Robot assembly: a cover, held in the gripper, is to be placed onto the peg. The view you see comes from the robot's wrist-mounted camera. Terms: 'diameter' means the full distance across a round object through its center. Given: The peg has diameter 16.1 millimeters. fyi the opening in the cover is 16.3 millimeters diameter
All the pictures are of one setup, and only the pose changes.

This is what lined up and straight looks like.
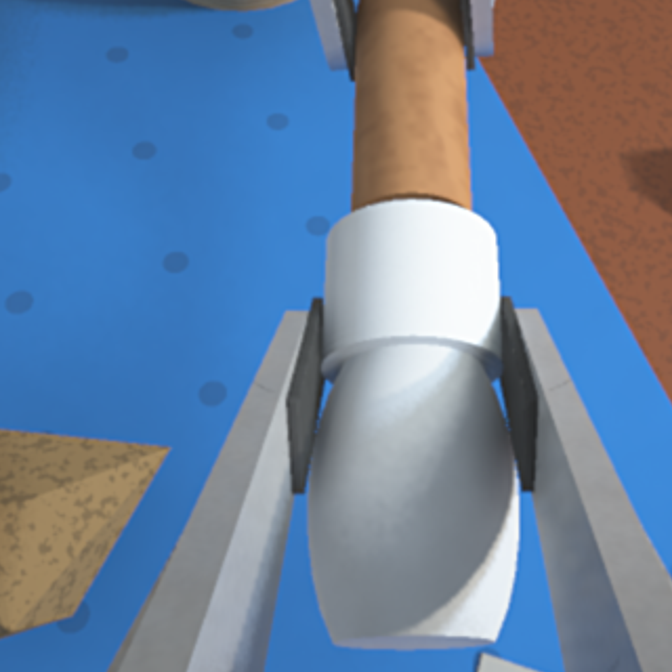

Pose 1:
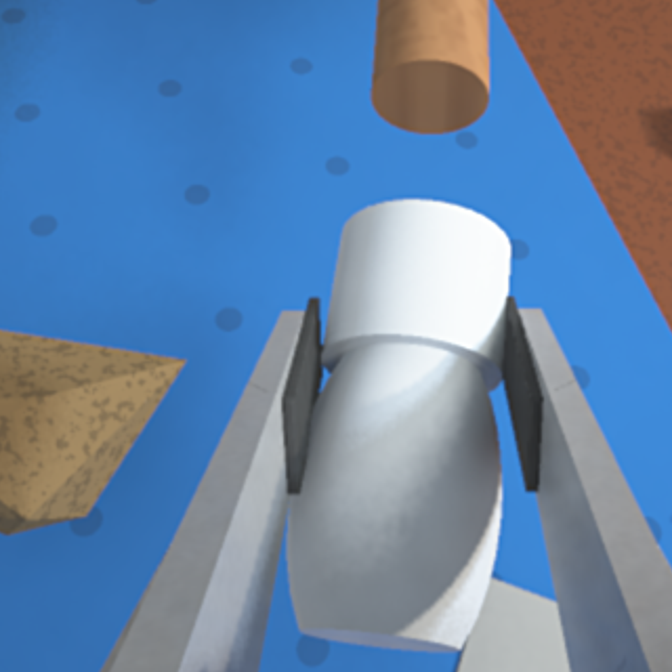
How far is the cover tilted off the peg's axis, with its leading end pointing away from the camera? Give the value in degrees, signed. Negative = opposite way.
0.0
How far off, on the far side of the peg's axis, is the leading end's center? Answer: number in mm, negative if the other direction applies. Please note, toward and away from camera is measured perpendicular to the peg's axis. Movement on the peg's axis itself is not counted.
5.4
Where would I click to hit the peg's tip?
(429, 99)
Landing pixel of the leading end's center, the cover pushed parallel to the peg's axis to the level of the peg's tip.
(429, 123)

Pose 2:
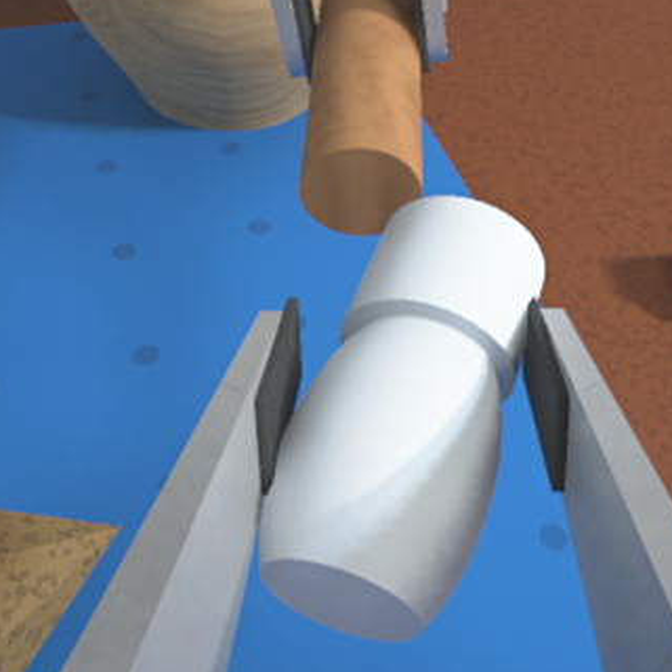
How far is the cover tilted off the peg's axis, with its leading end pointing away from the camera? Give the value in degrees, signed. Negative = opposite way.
1.1
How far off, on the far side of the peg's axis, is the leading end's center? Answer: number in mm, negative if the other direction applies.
7.2
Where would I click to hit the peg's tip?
(360, 194)
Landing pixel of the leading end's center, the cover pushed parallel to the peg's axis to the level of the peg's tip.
(461, 231)

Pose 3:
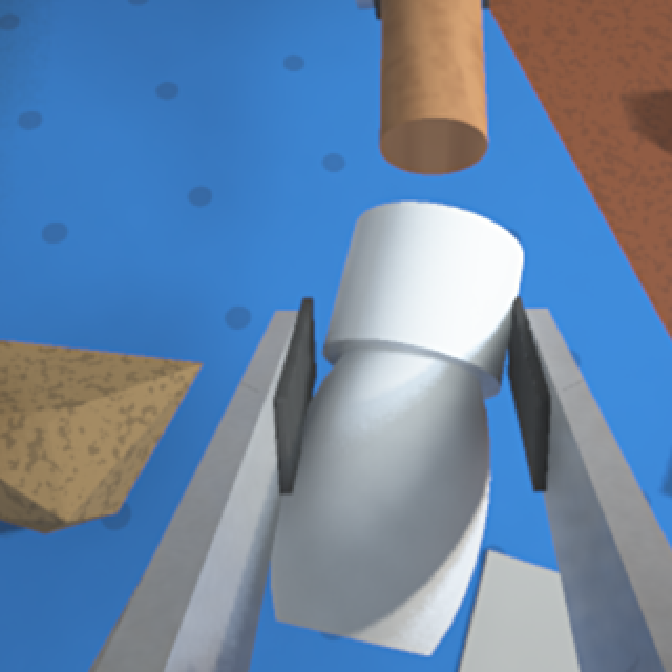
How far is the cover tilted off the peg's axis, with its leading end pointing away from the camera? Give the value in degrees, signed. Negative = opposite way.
-0.8
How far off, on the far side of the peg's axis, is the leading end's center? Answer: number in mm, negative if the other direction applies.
-8.7
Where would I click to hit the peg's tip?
(433, 147)
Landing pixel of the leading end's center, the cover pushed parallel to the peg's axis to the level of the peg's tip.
(436, 114)

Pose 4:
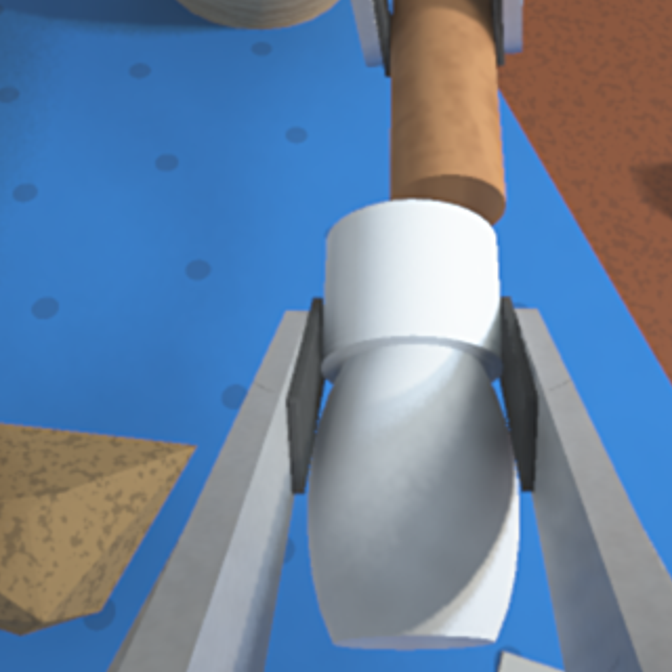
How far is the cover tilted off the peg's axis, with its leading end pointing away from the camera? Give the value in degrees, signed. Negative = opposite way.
-2.1
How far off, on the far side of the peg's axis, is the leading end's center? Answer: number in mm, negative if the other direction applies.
-3.4
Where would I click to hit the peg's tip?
(447, 208)
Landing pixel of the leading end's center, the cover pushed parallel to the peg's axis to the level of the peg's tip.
(411, 195)

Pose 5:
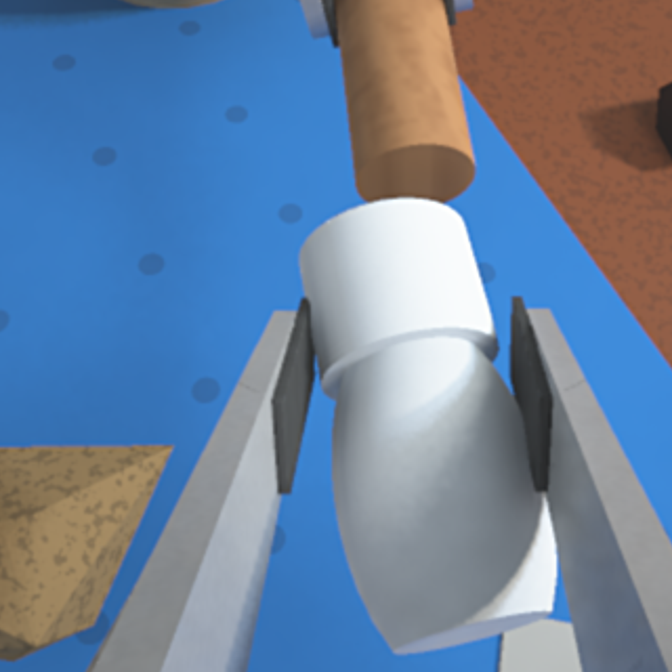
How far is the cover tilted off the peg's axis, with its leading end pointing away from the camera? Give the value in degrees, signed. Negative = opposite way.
1.5
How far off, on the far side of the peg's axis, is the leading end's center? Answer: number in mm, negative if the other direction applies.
2.3
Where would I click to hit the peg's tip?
(415, 179)
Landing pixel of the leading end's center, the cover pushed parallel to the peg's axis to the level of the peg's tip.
(375, 194)

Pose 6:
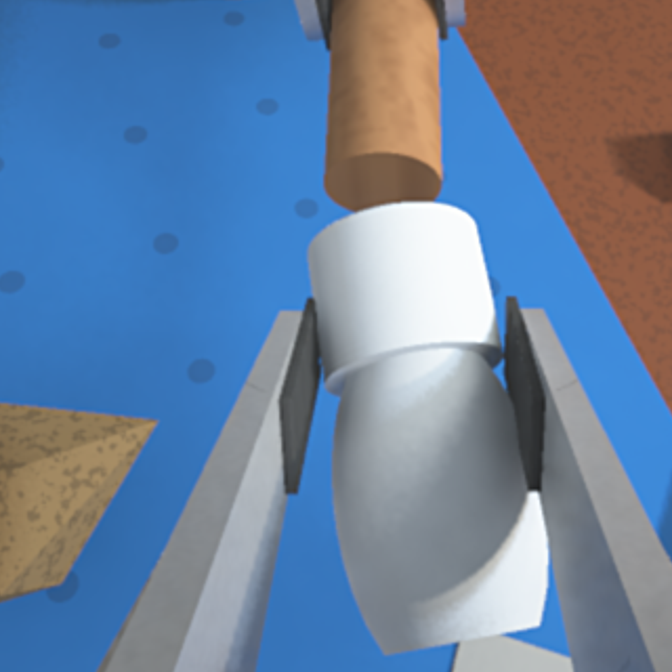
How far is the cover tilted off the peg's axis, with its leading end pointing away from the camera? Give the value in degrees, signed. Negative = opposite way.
-4.2
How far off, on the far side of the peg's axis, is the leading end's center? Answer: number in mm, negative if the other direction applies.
-1.6
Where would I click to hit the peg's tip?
(382, 186)
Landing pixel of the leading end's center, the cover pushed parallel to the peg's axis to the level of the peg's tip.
(392, 180)

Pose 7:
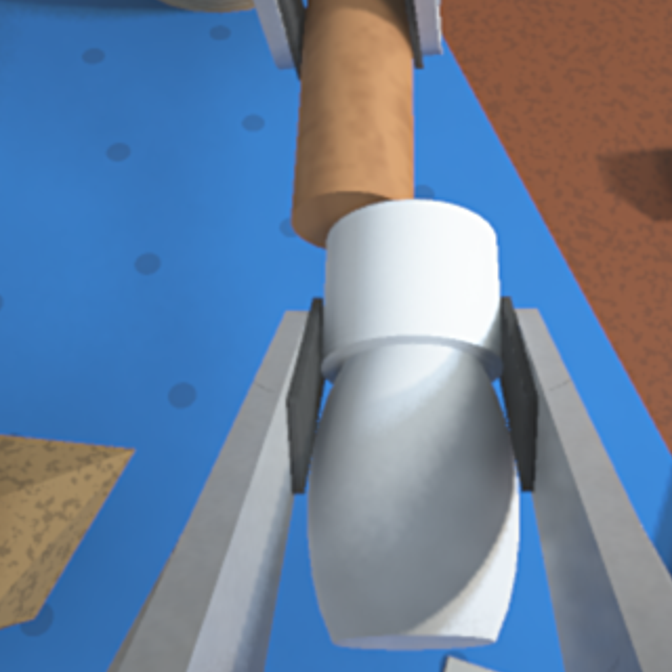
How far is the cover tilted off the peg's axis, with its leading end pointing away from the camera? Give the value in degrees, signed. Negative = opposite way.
0.0
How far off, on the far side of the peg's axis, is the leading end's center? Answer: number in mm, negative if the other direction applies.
0.4
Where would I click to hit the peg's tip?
(352, 224)
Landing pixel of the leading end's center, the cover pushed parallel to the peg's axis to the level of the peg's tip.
(411, 226)
